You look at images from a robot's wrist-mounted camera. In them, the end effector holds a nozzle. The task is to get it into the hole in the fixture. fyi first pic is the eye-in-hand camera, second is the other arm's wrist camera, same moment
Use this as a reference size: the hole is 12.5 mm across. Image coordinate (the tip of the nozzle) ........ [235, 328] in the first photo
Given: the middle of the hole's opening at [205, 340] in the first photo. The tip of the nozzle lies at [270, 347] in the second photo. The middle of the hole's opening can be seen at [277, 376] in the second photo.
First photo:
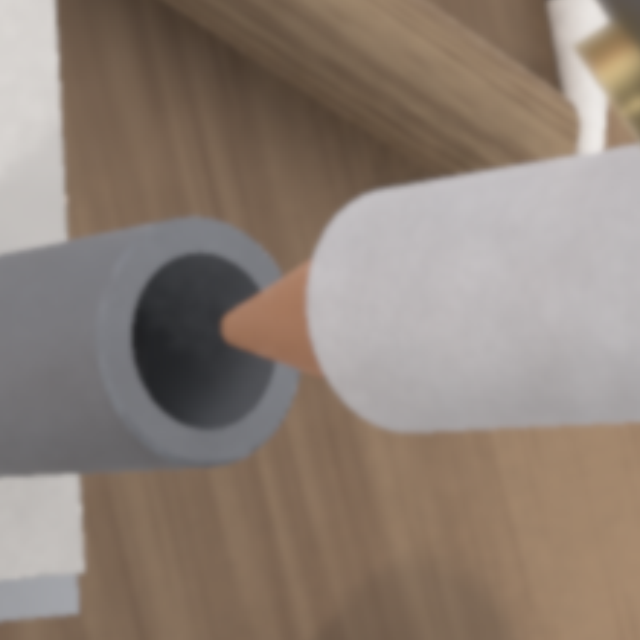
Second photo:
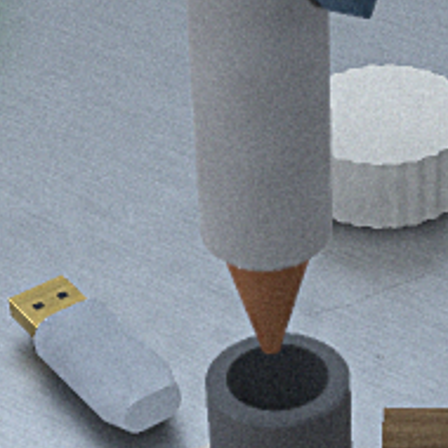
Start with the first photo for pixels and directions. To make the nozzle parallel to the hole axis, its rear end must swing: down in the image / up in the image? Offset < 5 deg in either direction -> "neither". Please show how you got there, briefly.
Tip at [235, 328]
30 mm back along its center line: [535, 294]
If it were straight, that would be at [532, 289]
The difference has a component of 5.8 px down in the image
At about 17.19 px/mm, that's 5.8 / 17.19 = 0.3 mm
Its rear end leans asin(0.3 / 30) = 1° that way, so its tip points up in the image
Final answer: neither

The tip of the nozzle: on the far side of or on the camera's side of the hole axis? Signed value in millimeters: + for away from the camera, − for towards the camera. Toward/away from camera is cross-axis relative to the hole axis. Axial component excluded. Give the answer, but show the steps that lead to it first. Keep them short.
The first photo: tip at [235, 328], hole at [205, 340]
The second photo: tip at [270, 347], hole at [277, 376]
Let g be the gap along the axis, d the offset away from the first photo's camera, and s the offset downward in the first photo
s ≈ -0.6 mm
In the first photo it looks 2.2 mm out along the axis: 0.57 g + 0.82 d = 2.2
In the second photo it looks -0.6 mm across the axis (right is positive): 0.9 d + 0.44 s = -0.6
Solving: g = 4.4 mm, d = -0.4 mm
Final answer: -0.4
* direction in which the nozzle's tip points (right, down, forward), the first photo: [-0.53, 0.16, 0.83]
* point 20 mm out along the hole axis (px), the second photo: [270, 245]
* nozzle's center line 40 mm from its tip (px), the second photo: [260, 67]
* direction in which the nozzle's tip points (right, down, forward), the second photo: [0.07, 0.76, 0.65]
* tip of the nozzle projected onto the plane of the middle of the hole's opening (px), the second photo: [272, 375]
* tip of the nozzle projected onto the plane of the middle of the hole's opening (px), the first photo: [199, 333]

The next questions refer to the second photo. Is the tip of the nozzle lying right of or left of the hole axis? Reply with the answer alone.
left

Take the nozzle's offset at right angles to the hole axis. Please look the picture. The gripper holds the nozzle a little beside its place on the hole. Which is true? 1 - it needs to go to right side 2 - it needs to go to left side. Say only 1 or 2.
1
